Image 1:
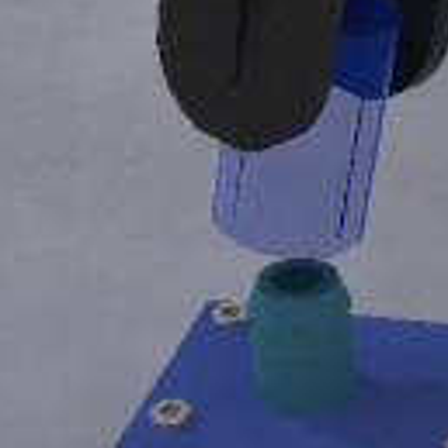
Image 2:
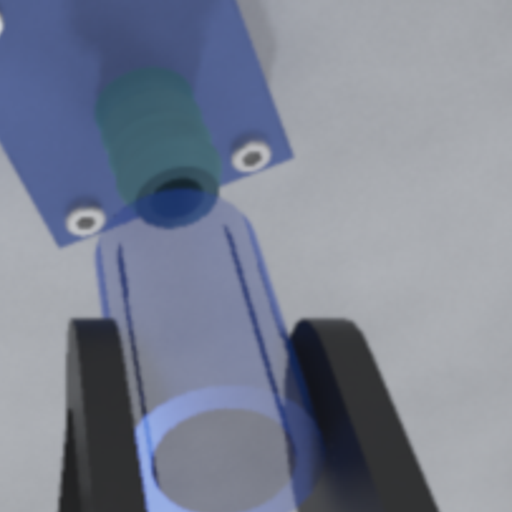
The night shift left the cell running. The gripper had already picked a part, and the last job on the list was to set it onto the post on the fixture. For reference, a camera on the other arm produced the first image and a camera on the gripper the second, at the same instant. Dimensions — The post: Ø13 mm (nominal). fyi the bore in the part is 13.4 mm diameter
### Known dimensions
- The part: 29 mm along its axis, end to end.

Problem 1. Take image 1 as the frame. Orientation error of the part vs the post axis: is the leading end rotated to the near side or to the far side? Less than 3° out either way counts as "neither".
neither
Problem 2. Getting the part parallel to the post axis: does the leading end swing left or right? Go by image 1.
Right
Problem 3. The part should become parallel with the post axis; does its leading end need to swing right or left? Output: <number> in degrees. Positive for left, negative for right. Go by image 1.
-12
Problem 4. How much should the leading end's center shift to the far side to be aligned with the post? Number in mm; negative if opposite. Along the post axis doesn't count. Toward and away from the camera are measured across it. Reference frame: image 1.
-2.8
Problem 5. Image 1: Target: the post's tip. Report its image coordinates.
(297, 278)
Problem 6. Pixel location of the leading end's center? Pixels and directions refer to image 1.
(287, 221)
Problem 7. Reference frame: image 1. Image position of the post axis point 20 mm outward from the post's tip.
(285, 133)
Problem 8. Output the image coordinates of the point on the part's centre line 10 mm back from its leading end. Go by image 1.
(298, 149)
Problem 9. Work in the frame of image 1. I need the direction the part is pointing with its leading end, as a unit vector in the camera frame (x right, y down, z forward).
[-0.14, 0.86, 0.50]
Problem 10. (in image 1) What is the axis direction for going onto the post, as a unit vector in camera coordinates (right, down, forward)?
[0.07, 0.86, 0.50]
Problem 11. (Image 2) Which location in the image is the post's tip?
(177, 198)
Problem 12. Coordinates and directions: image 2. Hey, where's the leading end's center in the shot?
(176, 255)
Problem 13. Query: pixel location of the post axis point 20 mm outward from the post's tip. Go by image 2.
(228, 338)
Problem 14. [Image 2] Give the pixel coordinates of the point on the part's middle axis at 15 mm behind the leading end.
(198, 351)
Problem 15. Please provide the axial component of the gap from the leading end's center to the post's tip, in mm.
6.5 mm
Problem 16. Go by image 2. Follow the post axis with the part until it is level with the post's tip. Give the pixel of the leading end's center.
(161, 213)
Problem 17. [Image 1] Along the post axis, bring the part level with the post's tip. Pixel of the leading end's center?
(291, 267)
